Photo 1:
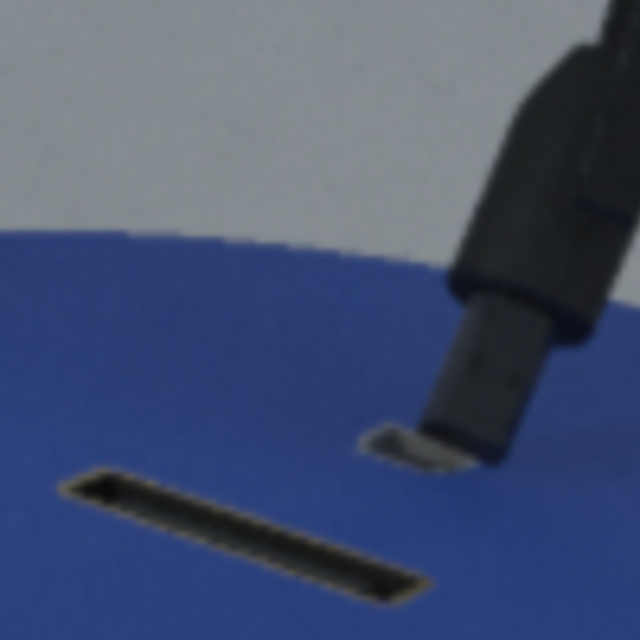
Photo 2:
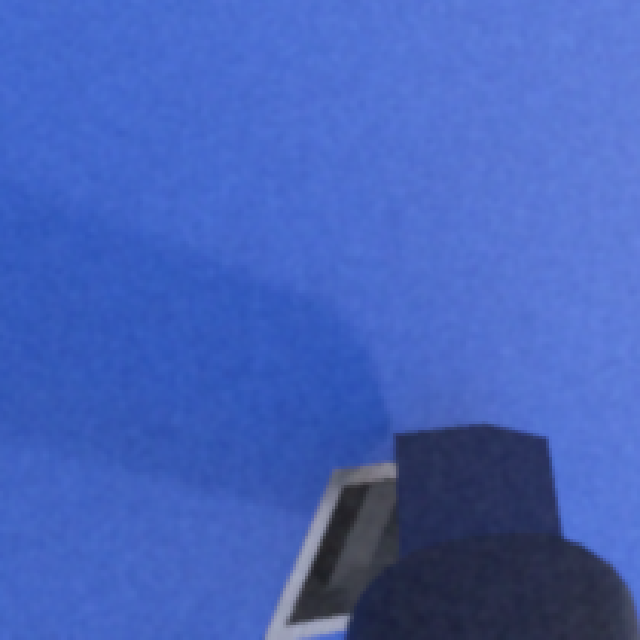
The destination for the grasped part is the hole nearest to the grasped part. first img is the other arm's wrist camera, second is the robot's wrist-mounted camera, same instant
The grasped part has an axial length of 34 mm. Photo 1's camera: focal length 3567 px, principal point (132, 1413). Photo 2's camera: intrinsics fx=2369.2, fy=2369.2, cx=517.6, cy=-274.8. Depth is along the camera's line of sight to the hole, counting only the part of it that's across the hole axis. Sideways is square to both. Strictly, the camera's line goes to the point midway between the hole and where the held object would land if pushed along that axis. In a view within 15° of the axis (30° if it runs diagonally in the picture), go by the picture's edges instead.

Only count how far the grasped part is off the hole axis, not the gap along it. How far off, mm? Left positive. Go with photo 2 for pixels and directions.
-5.3 mm
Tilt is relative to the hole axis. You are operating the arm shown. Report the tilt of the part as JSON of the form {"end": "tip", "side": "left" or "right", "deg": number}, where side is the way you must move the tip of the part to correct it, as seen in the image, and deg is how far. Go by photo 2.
{"end": "tip", "side": "left", "deg": 21}
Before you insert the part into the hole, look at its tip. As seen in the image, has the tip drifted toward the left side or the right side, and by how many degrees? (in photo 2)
The right side, 21 degrees
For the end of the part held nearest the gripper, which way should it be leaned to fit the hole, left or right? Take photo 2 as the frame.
right
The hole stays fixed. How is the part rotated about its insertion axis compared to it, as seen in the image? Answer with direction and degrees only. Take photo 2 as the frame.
counterclockwise 26 degrees
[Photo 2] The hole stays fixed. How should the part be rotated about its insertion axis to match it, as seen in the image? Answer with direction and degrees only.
clockwise 26 degrees
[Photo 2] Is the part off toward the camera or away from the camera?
toward the camera
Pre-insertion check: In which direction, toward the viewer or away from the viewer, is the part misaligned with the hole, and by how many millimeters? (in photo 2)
Toward the viewer, 1.4 mm
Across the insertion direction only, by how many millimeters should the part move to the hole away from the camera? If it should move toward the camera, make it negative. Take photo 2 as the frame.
+1.4 mm
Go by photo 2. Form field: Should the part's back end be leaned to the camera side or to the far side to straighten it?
The back end should be leaned 27° to the far side.
